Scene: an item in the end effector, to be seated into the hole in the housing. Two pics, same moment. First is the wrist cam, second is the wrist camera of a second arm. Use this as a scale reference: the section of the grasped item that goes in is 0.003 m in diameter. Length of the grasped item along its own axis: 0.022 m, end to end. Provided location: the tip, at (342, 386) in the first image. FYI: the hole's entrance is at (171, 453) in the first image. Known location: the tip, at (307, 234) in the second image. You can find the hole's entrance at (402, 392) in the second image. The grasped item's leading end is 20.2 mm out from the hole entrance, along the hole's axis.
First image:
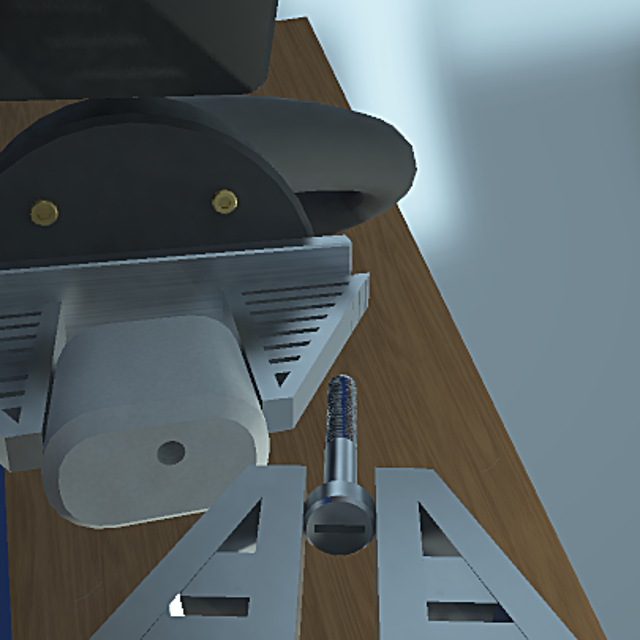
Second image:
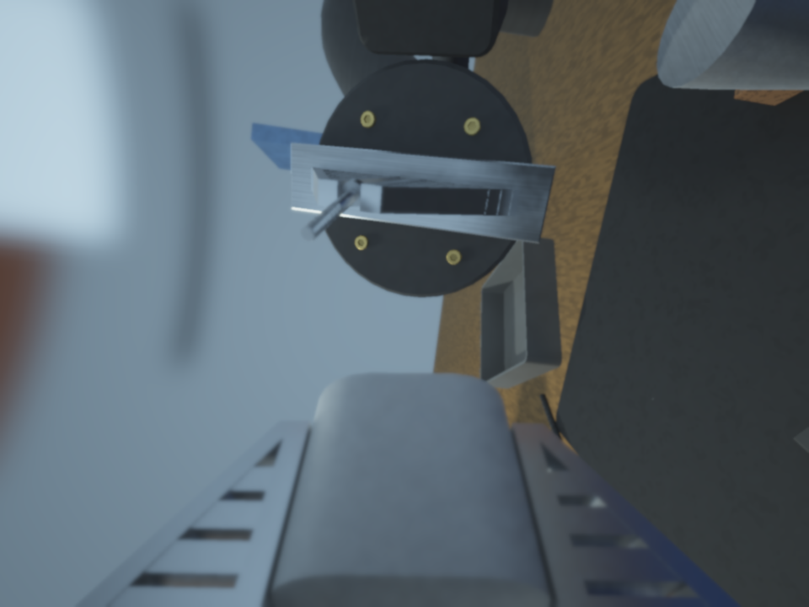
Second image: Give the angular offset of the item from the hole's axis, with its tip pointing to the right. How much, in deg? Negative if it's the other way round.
-17
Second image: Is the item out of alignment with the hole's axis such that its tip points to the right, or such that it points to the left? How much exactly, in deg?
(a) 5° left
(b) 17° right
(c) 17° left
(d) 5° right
c
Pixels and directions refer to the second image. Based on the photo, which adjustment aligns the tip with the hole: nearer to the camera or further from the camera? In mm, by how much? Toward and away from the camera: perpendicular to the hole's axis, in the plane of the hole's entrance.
14.3 mm further
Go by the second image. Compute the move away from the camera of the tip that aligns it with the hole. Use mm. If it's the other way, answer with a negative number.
+14.3
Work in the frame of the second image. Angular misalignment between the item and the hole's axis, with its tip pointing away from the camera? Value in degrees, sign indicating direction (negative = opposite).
+6
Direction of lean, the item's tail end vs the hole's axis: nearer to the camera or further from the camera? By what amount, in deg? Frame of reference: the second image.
6° nearer
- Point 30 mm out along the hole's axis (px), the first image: (193, 635)
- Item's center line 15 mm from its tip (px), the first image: (340, 472)
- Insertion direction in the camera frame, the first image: [-0.29, -0.32, 0.90]
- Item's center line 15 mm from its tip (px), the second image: (343, 202)
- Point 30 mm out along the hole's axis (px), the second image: (405, 290)
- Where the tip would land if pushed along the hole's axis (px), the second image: (275, 299)
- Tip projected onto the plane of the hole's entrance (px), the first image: (297, 310)
